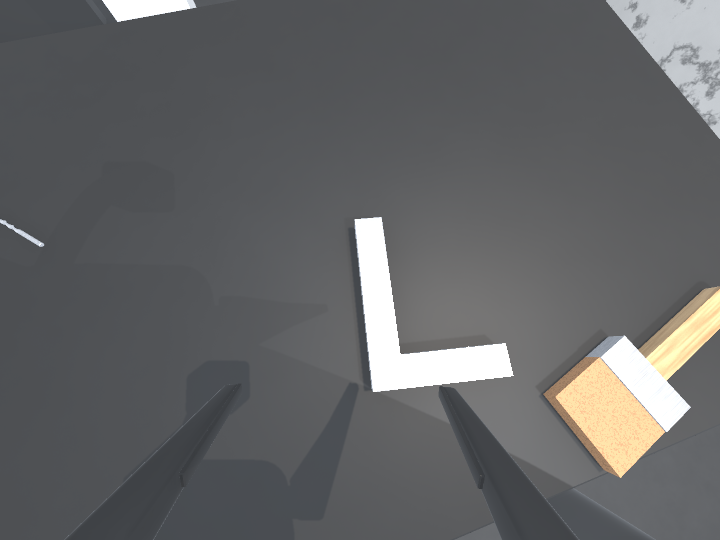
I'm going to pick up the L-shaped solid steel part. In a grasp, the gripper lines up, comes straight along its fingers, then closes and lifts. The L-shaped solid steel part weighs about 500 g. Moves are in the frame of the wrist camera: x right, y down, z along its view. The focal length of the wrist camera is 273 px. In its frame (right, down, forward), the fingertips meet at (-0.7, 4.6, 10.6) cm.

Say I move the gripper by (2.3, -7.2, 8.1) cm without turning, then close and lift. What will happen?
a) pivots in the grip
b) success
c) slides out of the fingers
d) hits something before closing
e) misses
e
